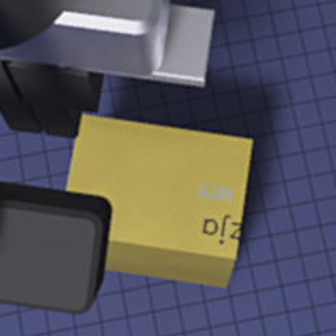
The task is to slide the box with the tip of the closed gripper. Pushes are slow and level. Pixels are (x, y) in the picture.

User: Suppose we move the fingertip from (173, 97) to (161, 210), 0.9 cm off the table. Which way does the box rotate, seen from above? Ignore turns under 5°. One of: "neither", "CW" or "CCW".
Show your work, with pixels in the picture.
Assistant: In the picture, it goes mostly down.
The center of mass is at (158, 207). Projected to the push's height, it's at (160, 222).
The push's line passes through the center of mass.
Pushing down, through the center of mass, slides it with almost no turn.
Answer: neither
